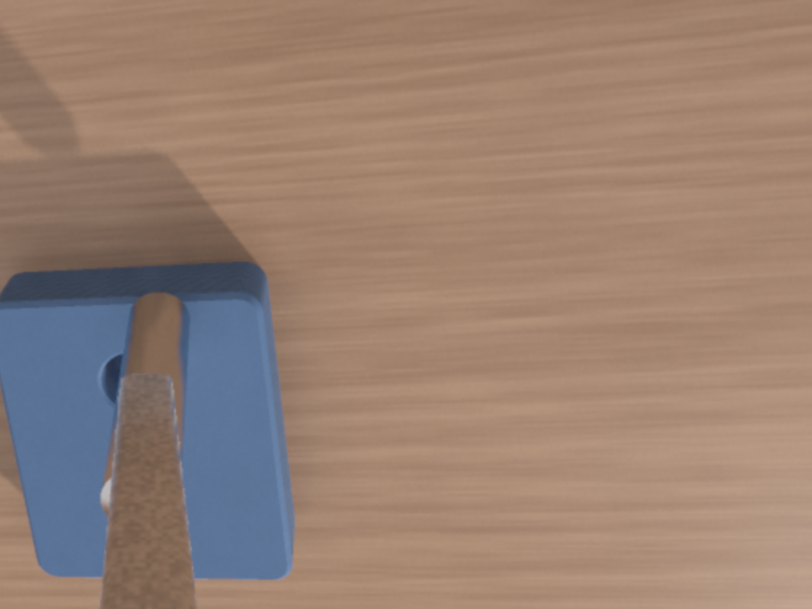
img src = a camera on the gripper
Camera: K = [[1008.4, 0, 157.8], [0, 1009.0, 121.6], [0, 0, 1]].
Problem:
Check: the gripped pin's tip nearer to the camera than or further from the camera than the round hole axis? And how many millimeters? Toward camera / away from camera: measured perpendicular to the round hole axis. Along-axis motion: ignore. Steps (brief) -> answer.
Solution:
Tip at [160, 314], round hole at [134, 384]
Gap along the axis ≈ 2.0 mm
Pushed straight in, it lands at [162, 307]
Its miss has a component of 81.3 px nearer to the camera
Scale that way ≈ 5.59 px/mm
Offset = 81.3 / 5.59 = 14.5 mm
Final answer: 14.5 mm nearer
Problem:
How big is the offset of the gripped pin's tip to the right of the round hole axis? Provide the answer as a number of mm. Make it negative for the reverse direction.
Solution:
0.4
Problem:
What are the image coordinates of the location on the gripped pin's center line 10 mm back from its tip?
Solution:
[155, 353]
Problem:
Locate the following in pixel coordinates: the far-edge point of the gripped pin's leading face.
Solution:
[154, 332]
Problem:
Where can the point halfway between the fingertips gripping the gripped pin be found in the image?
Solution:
[146, 448]
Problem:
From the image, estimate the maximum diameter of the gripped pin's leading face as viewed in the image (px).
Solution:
44
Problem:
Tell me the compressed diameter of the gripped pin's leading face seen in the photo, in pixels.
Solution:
38
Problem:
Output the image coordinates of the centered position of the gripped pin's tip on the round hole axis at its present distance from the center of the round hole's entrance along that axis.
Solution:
[131, 391]
